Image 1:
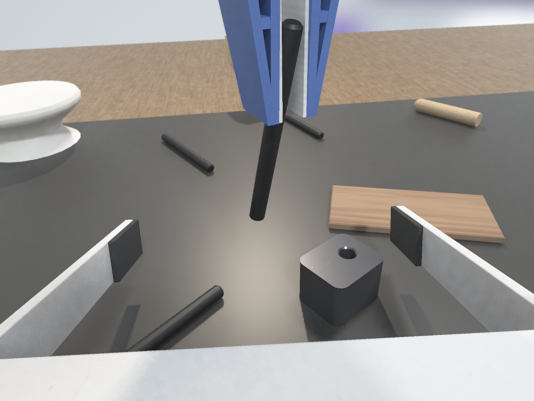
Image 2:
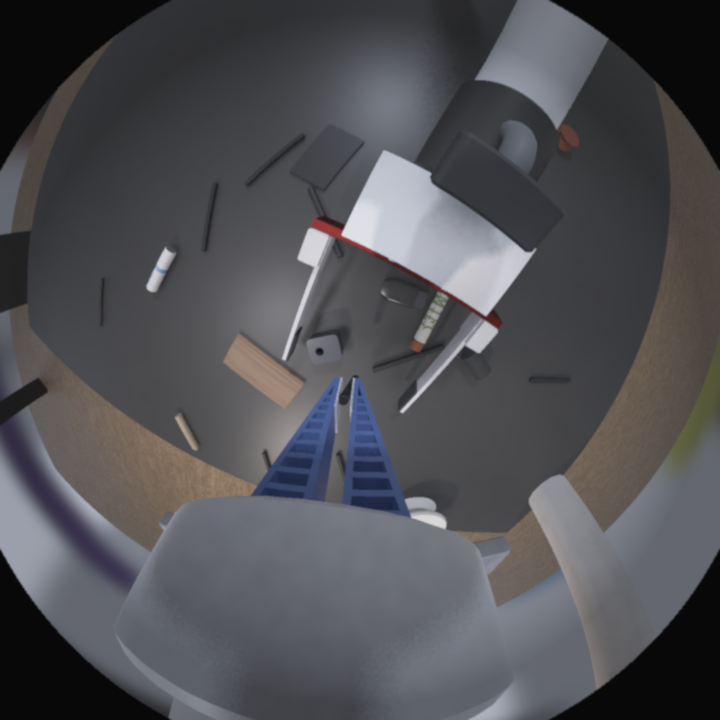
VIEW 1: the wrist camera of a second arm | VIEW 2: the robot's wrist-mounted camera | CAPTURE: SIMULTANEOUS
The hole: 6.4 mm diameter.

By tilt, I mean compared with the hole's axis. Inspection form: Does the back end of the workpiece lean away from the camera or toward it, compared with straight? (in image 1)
The back end leans 11° toward the camera.

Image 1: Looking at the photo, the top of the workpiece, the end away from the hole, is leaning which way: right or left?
right

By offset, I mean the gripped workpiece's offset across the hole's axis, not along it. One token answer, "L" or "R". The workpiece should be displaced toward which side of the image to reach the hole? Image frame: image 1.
R

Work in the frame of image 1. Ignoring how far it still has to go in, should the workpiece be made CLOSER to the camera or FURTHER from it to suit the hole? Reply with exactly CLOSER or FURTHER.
FURTHER

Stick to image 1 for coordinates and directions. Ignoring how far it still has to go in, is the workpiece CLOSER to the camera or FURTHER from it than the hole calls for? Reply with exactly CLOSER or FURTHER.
CLOSER
